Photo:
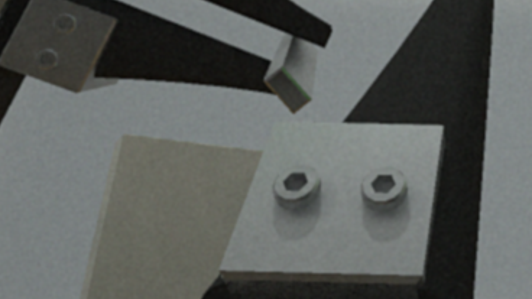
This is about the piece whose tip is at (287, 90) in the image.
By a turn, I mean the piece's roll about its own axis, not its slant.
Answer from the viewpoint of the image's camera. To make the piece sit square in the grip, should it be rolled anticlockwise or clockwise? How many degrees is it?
27 degrees anticlockwise
